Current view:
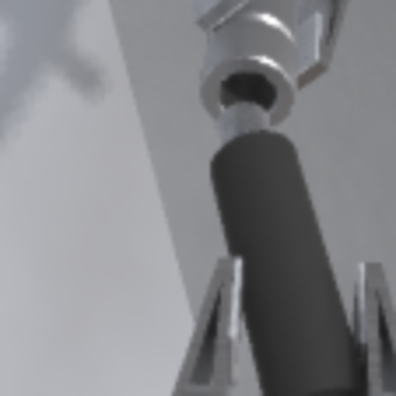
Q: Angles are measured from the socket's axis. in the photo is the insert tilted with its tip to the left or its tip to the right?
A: left
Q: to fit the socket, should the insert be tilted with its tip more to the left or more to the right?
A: right
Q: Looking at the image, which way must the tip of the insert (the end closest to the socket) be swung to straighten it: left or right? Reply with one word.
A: right
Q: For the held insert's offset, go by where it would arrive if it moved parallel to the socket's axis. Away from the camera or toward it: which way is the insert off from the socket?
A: toward
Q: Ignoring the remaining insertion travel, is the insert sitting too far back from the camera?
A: No.
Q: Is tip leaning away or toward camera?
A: toward
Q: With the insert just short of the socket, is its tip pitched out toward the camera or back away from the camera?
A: Out toward the camera
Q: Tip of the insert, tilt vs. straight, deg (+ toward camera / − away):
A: 3°
